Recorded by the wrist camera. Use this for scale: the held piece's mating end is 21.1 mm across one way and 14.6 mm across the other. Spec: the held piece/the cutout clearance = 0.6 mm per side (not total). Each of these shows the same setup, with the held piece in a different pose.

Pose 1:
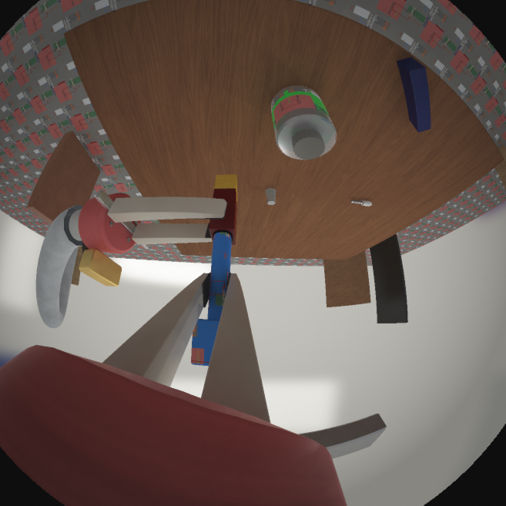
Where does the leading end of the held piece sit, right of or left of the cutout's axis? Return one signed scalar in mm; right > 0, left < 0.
0.0

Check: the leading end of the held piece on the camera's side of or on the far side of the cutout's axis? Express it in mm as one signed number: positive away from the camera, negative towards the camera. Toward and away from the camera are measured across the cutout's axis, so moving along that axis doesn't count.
0.0

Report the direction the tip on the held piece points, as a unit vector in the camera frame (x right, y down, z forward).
[0.01, -0.87, 0.49]

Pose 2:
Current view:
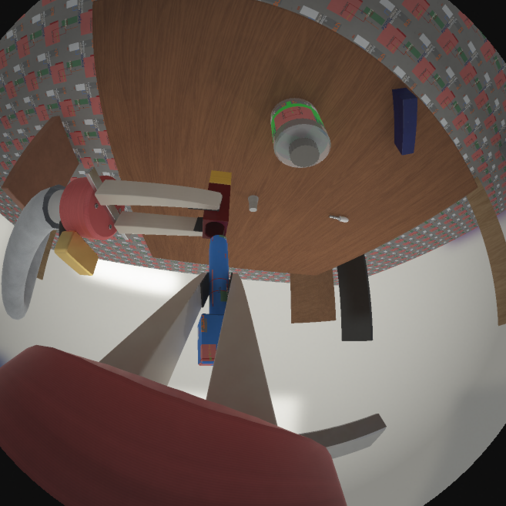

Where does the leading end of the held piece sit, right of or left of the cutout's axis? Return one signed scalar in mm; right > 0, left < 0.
4.0

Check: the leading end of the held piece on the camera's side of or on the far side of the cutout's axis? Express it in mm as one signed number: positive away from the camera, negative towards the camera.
11.4

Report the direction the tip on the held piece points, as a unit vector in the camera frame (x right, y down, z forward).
[-0.09, -0.78, 0.62]

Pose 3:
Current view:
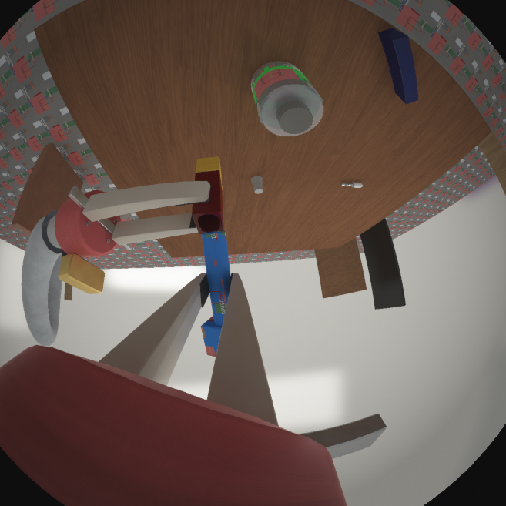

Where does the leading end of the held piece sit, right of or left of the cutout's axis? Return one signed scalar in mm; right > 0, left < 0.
3.5

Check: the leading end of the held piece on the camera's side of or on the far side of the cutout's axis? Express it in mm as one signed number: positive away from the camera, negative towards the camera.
0.8

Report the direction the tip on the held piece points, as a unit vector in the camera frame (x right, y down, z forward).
[-0.10, -0.99, -0.10]

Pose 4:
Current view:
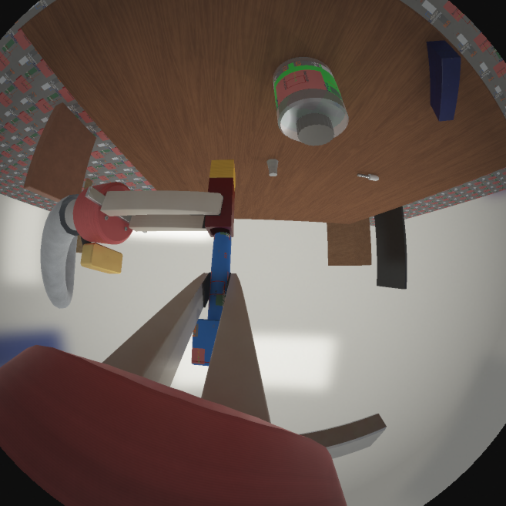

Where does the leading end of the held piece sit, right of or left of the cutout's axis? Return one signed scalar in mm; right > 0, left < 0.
2.6

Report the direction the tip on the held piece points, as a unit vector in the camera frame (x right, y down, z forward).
[0.01, -0.87, 0.49]

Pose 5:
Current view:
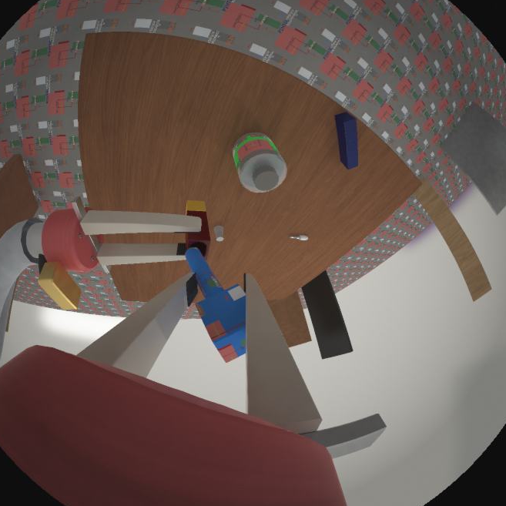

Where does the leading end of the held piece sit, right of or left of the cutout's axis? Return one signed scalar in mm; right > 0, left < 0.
-4.8

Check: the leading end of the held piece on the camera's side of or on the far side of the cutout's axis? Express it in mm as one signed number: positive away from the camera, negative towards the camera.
3.1

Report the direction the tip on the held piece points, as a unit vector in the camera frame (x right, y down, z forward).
[-0.46, -0.43, 0.78]
